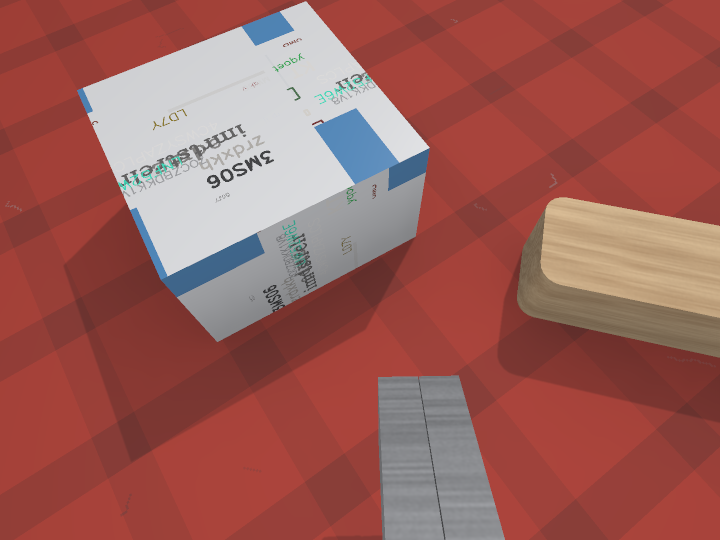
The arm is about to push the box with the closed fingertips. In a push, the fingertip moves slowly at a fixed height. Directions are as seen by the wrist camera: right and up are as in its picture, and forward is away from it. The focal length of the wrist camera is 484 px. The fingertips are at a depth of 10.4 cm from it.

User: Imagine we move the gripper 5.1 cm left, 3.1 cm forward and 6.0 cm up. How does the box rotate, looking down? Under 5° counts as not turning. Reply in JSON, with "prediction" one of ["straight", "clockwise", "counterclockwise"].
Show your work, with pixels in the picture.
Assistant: The push goes from [416, 403] to [219, 157].
In the picture, it goes mostly up.
The center of mass is at [262, 170]. Projected to the push's height, it's at [253, 144].
The push's line passes left of the center of mass.
Pushing up, left of the center of mass, turns it clockwise.
Answer: {"prediction": "clockwise"}
